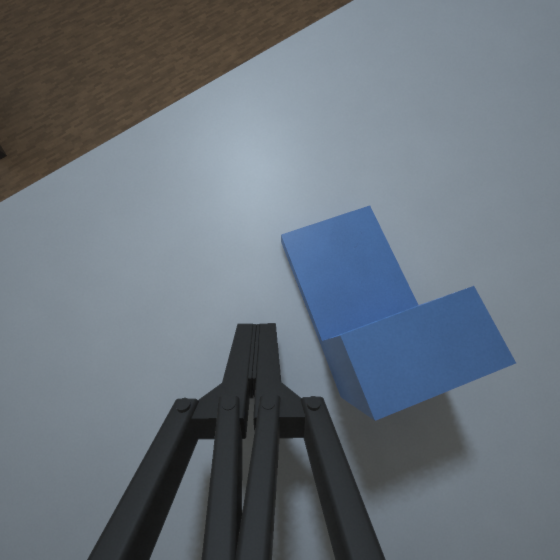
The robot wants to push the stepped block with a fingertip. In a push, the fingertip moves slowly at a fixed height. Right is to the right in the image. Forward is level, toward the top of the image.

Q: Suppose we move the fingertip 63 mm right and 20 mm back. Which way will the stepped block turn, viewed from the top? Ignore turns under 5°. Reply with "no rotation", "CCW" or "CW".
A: CCW
